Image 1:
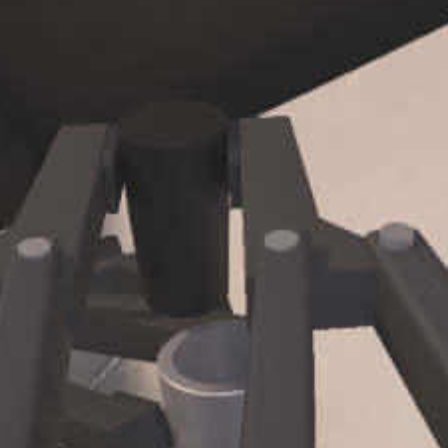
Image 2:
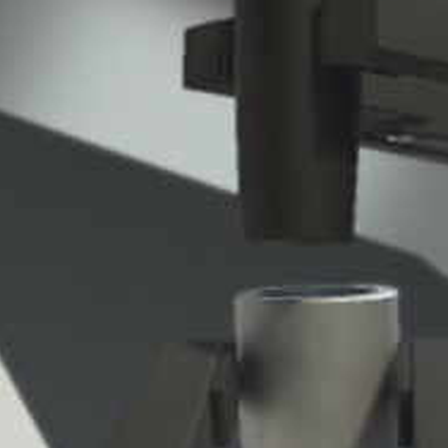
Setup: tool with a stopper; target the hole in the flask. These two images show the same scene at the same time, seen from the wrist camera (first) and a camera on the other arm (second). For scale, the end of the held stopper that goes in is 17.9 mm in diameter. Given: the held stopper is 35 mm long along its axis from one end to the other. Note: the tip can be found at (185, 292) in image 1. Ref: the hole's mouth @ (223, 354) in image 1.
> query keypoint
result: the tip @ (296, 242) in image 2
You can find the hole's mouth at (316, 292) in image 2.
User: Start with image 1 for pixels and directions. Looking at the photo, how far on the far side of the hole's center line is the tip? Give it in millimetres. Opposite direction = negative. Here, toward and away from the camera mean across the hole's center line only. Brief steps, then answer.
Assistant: Image 1: tip at (185, 292), hole at (223, 354)
Image 2: tip at (296, 242), hole at (316, 292)
Let g be the gap along the axis, d the offset away from image 1's camera, and s the offset to the right in image 1
s ≈ -5.6 mm
In image 1 it looks 12.2 mm out along the axis: 0.83 g + 0.56 d + 0.01 s = 12.2
In image 2 it looks 6.9 mm out along the axis: 1.0 g - 0.07 d + 0.06 s = 6.9
Solving: g = 7.9 mm, d = 10.1 mm
Answer: 10.1

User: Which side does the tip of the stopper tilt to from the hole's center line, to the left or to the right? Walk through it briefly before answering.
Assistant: Tip at (185, 292)
30 mm back along its center line: (174, 149)
If it were straight, that would be at (167, 144)
The difference has a component of 5.9 px to the right
At about 5.81 px/mm, that's 5.9 / 5.81 = 1.0 mm
Its tail end leans asin(1.0 / 30) = 2° that way, so its tip points to the left
Answer: left

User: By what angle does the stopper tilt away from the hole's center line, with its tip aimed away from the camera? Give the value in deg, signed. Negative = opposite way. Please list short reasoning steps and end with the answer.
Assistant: If it were straight, the stopper would be seen about 60° from end-on
It's seen about 54° from end-on
Its tail end leans 60 - 54 = 6° nearer to the camera, so its tip points further from the camera
Answer: 6

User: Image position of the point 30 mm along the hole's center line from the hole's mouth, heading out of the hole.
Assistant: (207, 206)

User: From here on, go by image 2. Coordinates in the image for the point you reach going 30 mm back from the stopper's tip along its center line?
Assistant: (299, 31)

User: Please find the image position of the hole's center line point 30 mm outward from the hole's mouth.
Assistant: (310, 90)

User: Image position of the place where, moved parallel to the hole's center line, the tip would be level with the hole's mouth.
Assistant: (298, 299)

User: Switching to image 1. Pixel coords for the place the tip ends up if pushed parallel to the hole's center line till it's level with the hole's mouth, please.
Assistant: (190, 328)
